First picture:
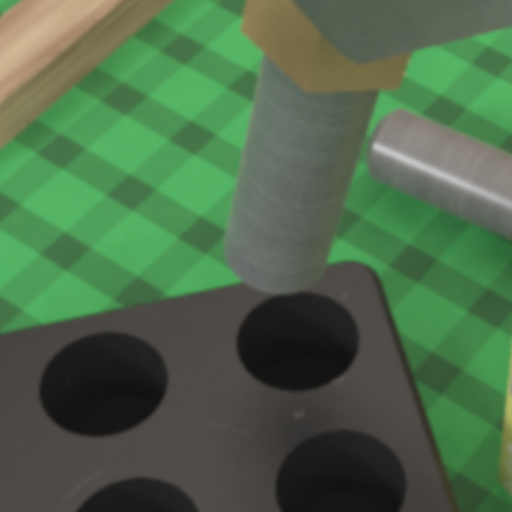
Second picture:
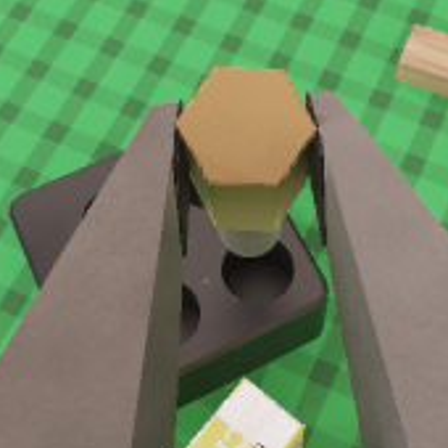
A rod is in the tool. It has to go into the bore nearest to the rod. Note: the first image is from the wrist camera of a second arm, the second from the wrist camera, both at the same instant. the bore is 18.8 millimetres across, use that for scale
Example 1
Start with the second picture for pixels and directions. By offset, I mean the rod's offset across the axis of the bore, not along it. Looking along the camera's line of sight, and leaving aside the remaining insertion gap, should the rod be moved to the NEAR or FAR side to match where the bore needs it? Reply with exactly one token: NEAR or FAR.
NEAR

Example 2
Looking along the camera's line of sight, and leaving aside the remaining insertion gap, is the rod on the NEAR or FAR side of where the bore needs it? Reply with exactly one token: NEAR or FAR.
FAR

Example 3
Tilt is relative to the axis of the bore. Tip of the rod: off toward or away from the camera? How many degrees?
Away, 13°
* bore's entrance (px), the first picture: (298, 340)
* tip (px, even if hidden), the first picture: (273, 260)
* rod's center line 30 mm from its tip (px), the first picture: (310, 117)
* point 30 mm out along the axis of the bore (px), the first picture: (285, 212)
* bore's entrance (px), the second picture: (257, 268)
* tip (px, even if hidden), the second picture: (249, 227)
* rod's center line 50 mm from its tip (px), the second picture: (248, 174)
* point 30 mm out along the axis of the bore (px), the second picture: (255, 219)
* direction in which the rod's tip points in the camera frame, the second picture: [-0.03, 0.28, 0.96]
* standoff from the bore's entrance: 21 mm
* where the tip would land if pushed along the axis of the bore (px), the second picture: (252, 261)
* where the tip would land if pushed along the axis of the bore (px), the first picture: (282, 346)

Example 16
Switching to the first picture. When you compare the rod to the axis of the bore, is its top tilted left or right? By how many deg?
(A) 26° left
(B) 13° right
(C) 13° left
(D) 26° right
B

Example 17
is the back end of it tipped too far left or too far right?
right
